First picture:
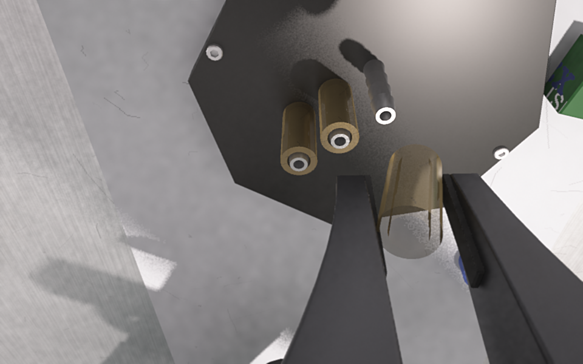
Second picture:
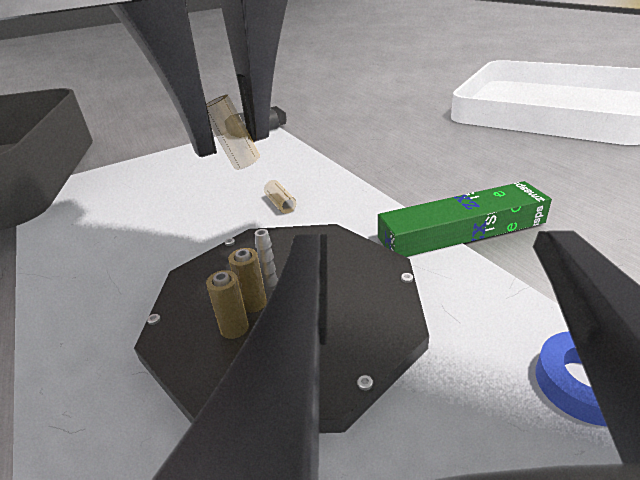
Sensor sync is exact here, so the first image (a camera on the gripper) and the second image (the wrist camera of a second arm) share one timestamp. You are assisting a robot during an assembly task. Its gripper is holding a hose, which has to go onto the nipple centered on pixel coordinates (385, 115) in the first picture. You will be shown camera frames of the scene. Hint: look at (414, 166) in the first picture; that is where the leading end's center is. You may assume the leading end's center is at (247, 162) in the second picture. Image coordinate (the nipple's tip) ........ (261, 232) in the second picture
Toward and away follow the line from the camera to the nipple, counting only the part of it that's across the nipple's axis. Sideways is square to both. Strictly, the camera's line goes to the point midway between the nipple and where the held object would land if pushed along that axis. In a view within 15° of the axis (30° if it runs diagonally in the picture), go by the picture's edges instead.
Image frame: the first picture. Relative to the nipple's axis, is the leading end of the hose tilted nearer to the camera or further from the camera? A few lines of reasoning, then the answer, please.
If it were straight, the hose would be seen about 42° from end-on
It's seen about 27° from end-on
Its back end leans 42 - 27 = 15° nearer to the camera, so its leading end points further from the camera
=> Further
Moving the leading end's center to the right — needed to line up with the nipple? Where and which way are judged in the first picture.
No
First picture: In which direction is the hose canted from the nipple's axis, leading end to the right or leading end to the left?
Right
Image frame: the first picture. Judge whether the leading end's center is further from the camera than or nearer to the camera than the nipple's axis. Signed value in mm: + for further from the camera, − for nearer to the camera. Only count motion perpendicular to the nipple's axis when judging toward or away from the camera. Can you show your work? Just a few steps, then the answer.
The first picture: leading end at (414, 166), nipple at (385, 115)
The second picture: leading end at (247, 162), nipple at (261, 232)
Let g be the gap along the axis, d the offset away from the first picture's camera, and s the offset to the right in the first picture
s ≈ 3.7 mm
In the first picture it looks 12.8 mm out along the axis: 0.58 g + 0.82 d - 0.02 s = 12.8
In the second picture it looks 28.3 mm out along the axis: 0.84 g - 0.42 d + 0.34 s = 28.3
Solving: g = 29.6 mm, d = -5.2 mm
=> -5.2
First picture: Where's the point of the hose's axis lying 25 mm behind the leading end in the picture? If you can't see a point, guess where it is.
(408, 230)
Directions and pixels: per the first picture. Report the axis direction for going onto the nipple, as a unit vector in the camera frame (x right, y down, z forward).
[0.02, -0.67, 0.74]
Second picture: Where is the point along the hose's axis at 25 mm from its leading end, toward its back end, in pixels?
(215, 103)
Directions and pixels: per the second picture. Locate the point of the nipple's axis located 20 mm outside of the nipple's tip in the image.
(253, 190)
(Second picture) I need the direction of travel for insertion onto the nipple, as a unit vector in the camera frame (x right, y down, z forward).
[0.08, 0.82, 0.57]
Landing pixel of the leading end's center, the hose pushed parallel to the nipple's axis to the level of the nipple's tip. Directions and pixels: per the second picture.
(259, 224)
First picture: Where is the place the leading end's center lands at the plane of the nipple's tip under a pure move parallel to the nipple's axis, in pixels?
(394, 97)
